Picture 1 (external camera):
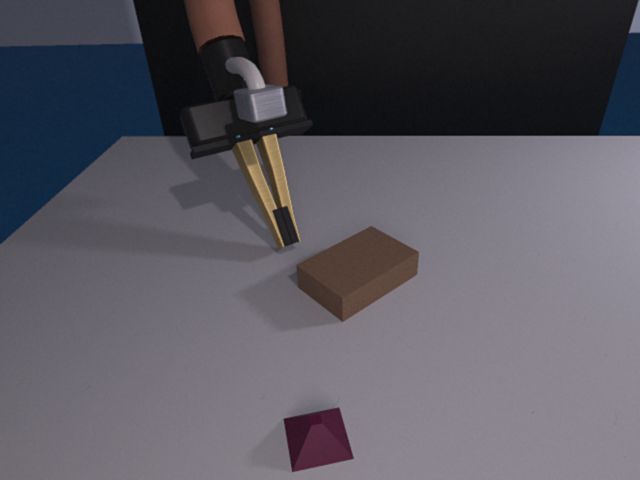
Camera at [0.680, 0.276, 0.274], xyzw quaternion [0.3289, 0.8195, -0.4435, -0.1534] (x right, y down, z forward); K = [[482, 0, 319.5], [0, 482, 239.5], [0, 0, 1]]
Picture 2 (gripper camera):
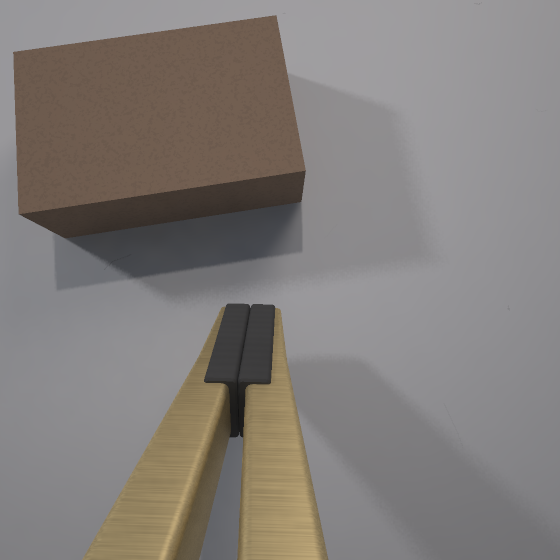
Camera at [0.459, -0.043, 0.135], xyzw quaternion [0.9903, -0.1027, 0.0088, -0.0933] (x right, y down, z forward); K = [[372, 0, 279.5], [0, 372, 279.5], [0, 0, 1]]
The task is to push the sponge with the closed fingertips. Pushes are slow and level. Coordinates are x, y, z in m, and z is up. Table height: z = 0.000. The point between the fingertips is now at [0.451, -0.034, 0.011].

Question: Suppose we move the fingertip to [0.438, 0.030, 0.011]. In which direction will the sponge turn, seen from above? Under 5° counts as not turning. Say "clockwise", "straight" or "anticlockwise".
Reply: straight
